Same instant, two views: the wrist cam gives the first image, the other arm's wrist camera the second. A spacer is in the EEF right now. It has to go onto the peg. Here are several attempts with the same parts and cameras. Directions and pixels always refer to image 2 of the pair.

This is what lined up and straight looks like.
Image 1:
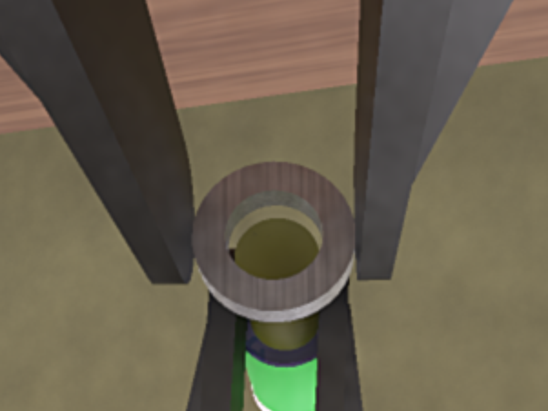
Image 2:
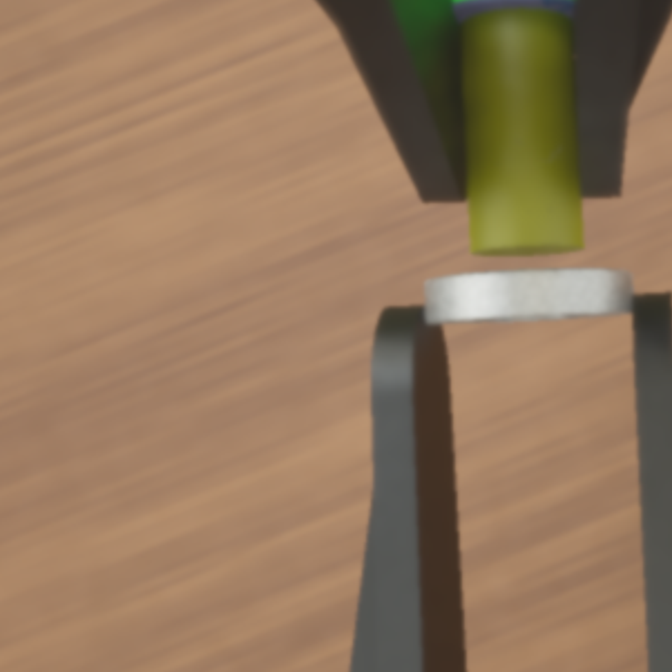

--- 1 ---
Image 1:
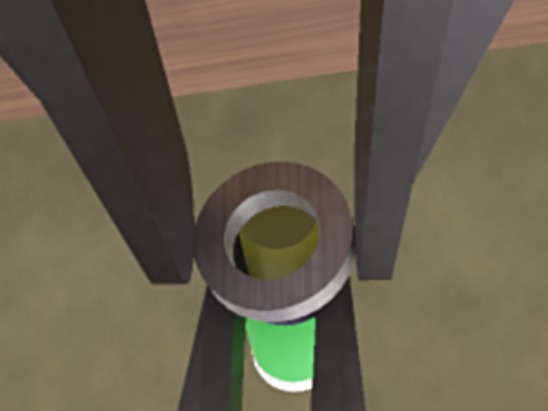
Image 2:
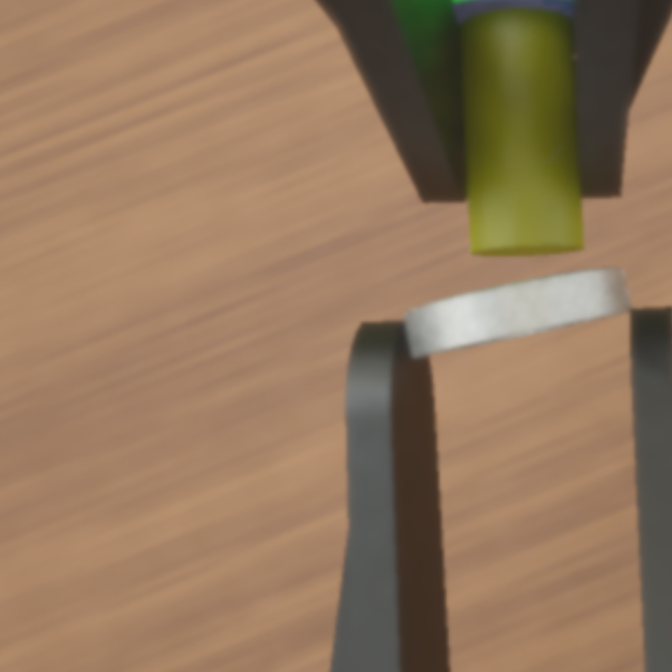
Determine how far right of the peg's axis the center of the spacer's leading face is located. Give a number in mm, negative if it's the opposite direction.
-1.7

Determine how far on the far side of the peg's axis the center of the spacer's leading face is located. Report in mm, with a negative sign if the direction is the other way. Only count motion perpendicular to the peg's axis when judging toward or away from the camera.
-8.7
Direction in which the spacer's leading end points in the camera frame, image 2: [-0.21, -0.98, 0.00]

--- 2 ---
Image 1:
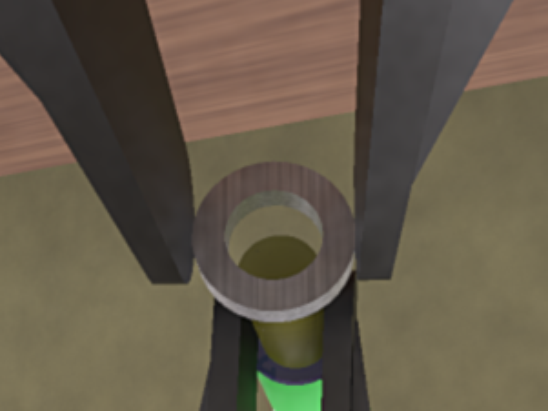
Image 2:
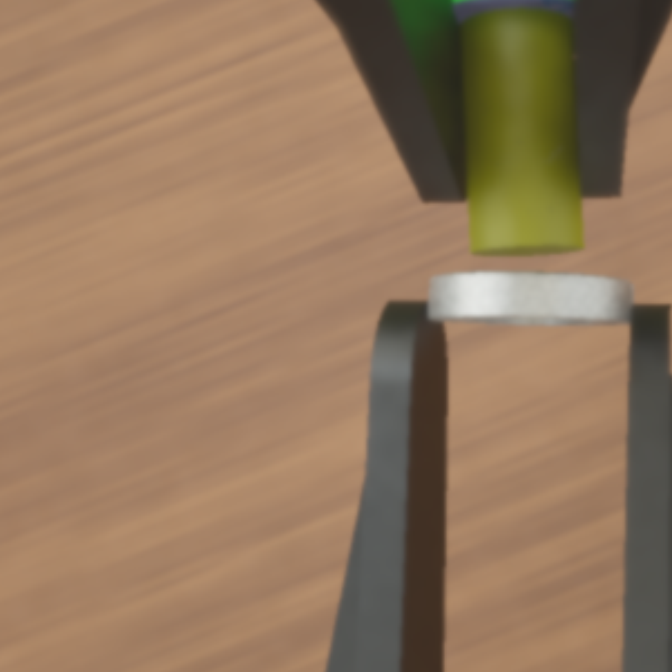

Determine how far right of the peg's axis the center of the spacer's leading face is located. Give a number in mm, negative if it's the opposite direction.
0.4

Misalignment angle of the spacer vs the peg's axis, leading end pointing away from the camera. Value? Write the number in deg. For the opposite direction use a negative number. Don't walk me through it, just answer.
1

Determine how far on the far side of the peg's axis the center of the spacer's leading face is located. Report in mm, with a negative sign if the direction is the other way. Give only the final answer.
2.6
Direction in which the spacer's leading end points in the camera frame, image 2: [0.02, -1.00, 0.03]

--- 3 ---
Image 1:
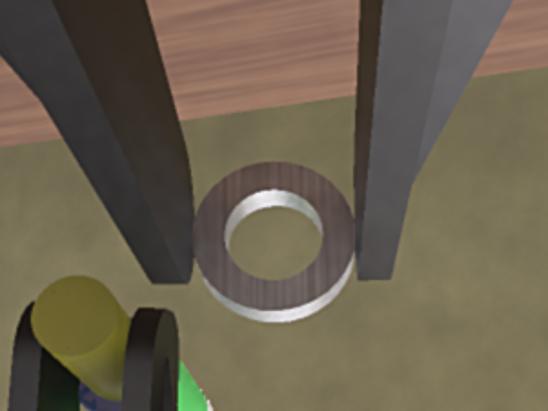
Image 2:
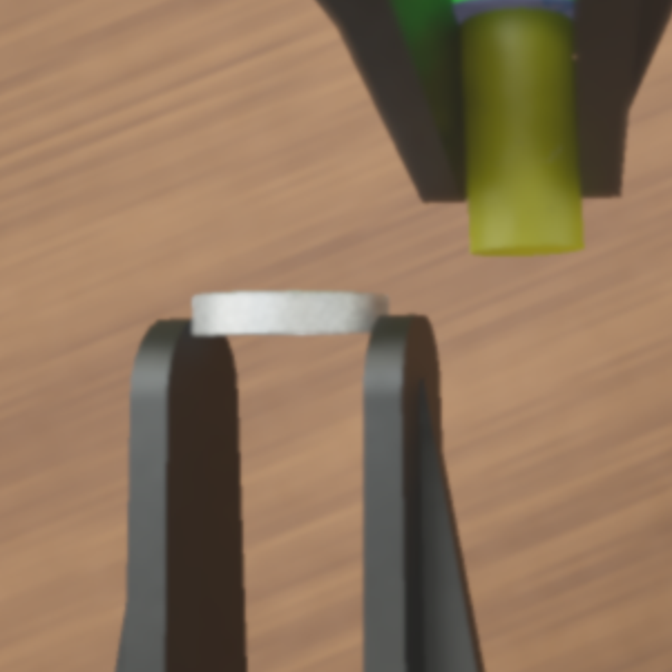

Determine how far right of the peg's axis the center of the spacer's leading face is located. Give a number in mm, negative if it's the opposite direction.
-28.1

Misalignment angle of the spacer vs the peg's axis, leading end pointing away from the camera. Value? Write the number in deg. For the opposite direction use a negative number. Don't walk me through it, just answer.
0

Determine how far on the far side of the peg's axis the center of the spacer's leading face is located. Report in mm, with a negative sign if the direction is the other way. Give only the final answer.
16.1
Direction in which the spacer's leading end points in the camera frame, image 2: [-0.02, -1.00, 0.00]

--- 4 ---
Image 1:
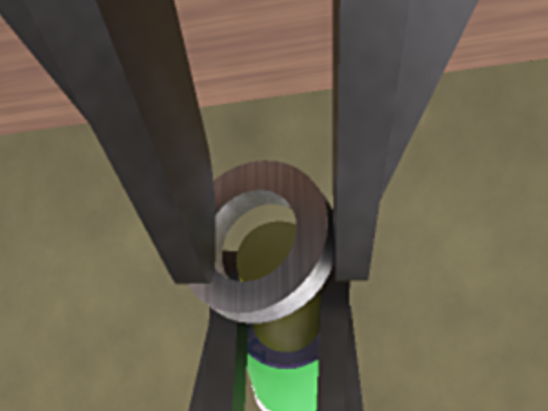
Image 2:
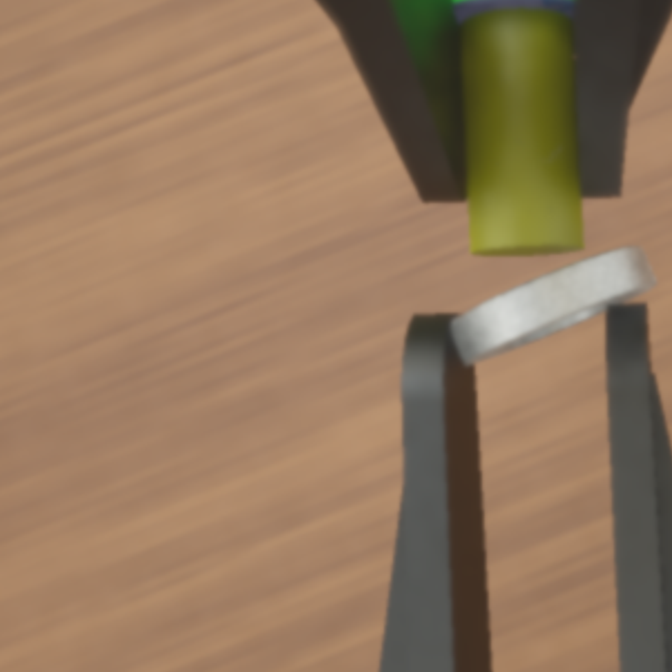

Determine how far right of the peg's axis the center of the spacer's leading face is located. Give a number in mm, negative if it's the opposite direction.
1.9

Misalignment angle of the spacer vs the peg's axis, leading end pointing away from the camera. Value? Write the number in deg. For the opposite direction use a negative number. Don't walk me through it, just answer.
3

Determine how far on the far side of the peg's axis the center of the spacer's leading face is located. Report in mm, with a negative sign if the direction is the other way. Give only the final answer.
-0.2
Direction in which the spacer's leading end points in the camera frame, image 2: [-0.39, -0.92, 0.04]
